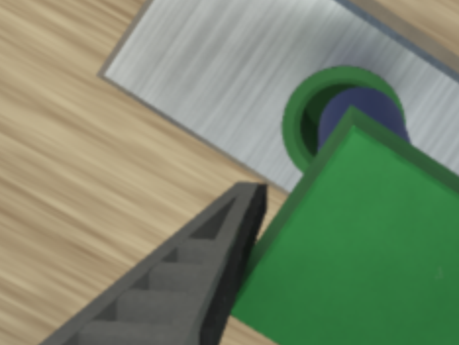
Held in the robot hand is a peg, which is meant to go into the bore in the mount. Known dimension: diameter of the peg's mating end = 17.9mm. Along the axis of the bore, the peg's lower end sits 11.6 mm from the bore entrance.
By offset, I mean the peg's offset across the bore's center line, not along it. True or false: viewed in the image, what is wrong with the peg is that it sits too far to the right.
True
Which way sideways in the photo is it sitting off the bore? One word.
right
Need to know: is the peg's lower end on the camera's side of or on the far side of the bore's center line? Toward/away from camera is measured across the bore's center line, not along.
Camera's side
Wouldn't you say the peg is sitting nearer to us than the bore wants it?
Yes
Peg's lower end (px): [361, 128]
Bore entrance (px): [344, 127]
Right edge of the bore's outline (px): [387, 122]
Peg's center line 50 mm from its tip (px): [375, 223]
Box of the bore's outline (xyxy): [299, 84, 387, 170]
